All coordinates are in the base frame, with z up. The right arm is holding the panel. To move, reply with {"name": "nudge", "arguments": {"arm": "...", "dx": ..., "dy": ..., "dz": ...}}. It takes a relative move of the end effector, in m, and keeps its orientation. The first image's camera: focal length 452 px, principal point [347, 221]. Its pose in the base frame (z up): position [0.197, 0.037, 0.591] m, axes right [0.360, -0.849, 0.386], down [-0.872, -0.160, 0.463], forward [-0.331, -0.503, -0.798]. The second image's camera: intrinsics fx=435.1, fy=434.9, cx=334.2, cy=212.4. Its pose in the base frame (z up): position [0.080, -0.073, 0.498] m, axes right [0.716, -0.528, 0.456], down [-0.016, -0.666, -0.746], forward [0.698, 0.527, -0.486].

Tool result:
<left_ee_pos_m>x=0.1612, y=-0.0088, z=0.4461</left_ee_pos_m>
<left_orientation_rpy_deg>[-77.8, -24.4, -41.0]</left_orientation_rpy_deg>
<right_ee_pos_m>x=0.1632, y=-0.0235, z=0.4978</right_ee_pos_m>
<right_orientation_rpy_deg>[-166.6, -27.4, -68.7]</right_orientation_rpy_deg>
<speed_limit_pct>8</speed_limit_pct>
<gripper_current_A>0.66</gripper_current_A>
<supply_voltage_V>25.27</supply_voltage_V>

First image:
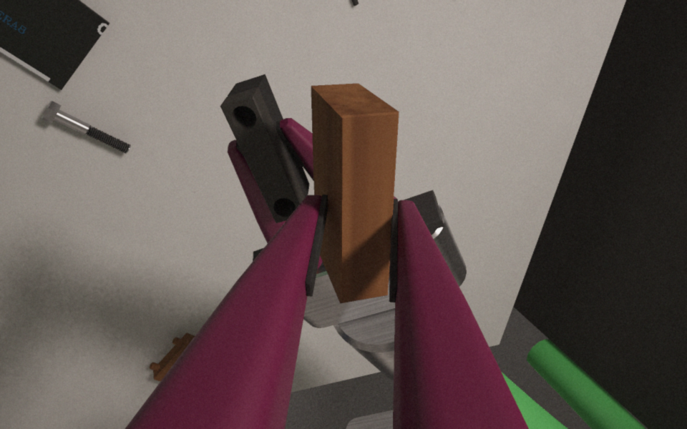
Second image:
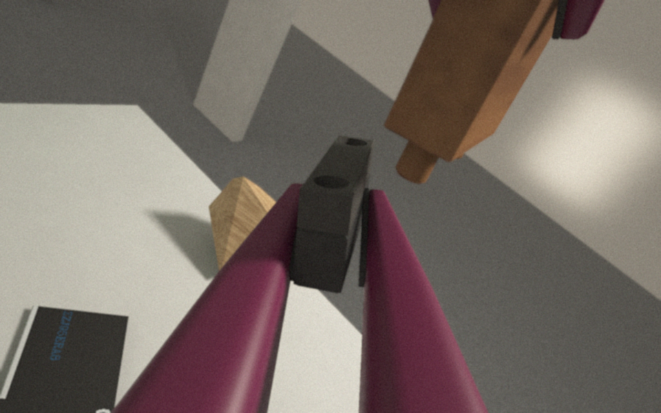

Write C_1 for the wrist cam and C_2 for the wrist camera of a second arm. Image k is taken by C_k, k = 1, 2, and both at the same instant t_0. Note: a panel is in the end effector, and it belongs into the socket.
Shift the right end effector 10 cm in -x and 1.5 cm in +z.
{"name": "nudge", "arguments": {"arm": "right", "dx": -0.1000, "dy": 0.0000, "dz": 0.0150}}
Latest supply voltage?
25.27 V
